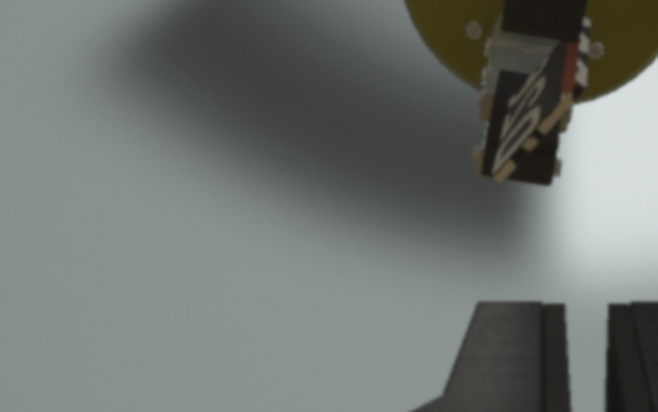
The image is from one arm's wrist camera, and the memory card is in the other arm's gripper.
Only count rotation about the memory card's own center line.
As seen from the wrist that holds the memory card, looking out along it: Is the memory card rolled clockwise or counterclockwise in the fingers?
counterclockwise

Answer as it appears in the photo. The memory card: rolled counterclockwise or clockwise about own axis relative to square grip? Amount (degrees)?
clockwise, 29°
